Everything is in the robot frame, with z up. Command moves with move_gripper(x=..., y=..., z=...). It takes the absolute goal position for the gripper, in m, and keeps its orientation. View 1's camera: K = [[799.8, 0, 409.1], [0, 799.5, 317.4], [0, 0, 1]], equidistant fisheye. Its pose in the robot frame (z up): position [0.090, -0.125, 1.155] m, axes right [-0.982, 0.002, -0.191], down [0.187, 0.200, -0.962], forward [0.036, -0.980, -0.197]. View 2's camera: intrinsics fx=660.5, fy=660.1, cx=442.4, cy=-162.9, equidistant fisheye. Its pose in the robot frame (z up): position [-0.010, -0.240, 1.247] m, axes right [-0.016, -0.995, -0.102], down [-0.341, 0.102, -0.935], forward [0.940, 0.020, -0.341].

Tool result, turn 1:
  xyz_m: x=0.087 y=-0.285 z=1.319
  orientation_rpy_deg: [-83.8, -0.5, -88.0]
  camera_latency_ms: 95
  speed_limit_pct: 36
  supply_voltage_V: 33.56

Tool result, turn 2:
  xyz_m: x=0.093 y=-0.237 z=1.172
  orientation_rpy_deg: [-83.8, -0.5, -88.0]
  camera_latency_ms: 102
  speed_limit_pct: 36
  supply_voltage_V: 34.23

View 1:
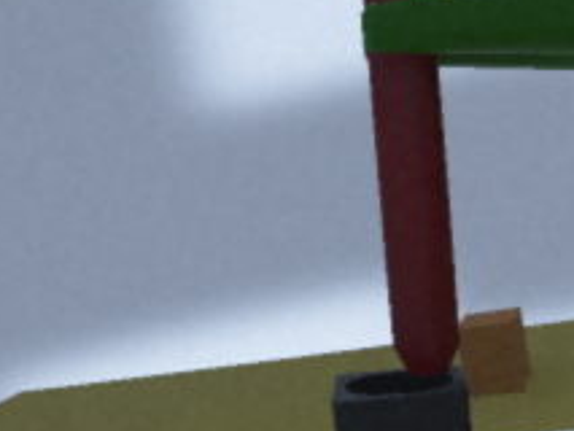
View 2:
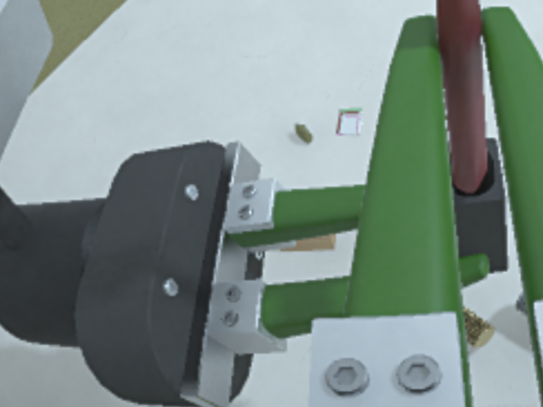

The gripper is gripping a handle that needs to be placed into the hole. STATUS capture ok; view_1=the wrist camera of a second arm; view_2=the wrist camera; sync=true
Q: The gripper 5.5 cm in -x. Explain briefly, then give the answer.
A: Now at x=0.093 y=-0.237 z=1.172
Move by x=-0.055 y=0.000 z=0.000
x: 0.093 - 0.055 = 0.038
y: -0.237 + 0.000 = -0.237
z: 1.172 + 0.000 = 1.172
=> move_gripper(x=0.038, y=-0.237, z=1.172)
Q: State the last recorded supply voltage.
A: 34.23 V
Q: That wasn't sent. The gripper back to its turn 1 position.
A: move_gripper(x=0.087, y=-0.285, z=1.319)
